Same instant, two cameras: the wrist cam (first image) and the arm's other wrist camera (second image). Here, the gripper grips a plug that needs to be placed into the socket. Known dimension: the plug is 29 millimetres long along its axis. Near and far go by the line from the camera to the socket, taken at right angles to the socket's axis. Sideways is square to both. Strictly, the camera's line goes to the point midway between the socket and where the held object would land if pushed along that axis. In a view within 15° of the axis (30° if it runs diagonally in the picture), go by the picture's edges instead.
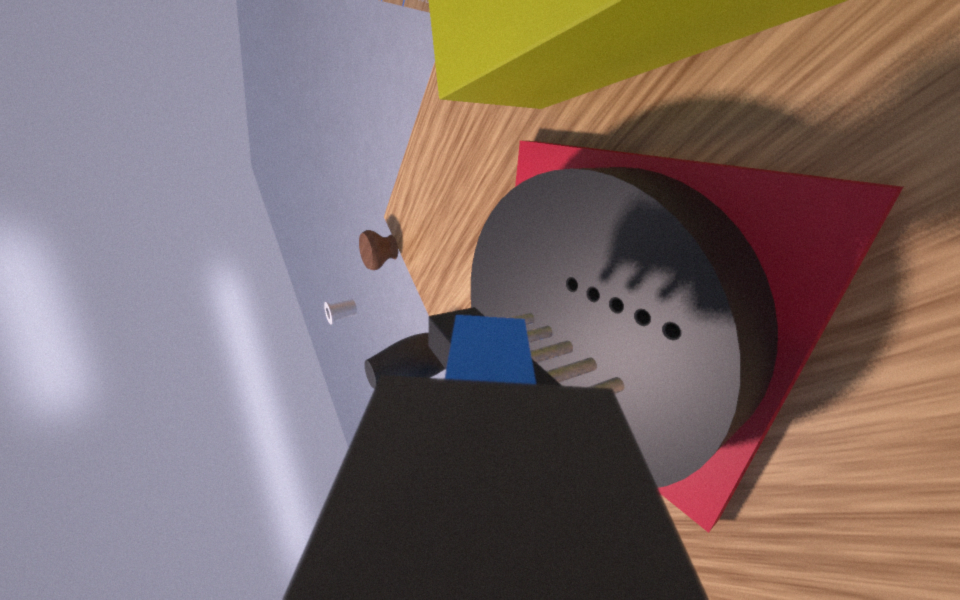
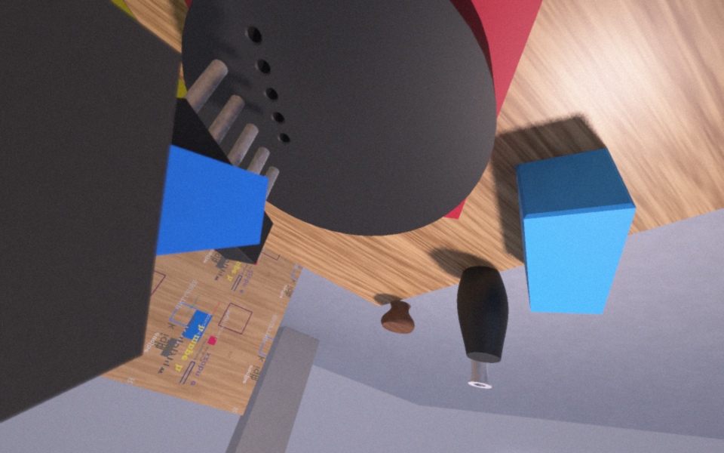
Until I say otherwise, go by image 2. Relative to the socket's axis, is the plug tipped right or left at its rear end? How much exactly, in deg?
Right, 6°

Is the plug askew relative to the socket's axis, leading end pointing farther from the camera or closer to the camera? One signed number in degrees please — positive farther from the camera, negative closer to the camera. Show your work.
Leading end at (252, 128)
10 mm back along its center line: (235, 156)
If it were straight, that would be at (233, 152)
The difference has a component of 2.5 px farther from the camera
At about 2.55 px/mm, that's 2.5 / 2.55 = 1.0 mm
Its rear end leans asin(1.0 / 10) = 6° that way, so its leading end points closer to the camera
Final answer: -6

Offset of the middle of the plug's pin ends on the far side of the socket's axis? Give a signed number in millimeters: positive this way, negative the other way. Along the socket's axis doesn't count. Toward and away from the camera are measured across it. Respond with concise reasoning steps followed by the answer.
Image 2: leading end at (252, 128), socket at (270, 94)
Image 1: leading end at (568, 346), socket at (616, 305)
Let g be the gap along the axis, d the offset away from image 2's camera, and s the offset to the right in image 2
s ≈ 1.8 mm
In image 2 it looks 9.5 mm out along the axis: 0.64 g + 0.76 d - 0.01 s = 9.5
In image 1 it looks 5.2 mm across the axis (down is positive): -1.0 d = 5.2
Solving: g = 21.0 mm, d = -5.2 mm
Final answer: -5.2

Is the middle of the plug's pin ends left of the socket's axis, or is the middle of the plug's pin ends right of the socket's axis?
Right
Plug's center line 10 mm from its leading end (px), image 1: (536, 355)
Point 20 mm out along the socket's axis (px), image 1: (568, 323)
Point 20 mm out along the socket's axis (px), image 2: (239, 131)
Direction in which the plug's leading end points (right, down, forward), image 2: [0.22, -0.85, 0.47]
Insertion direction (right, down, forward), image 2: [0.23, -0.78, 0.59]
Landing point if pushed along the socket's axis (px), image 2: (284, 88)
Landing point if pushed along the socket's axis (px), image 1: (618, 324)
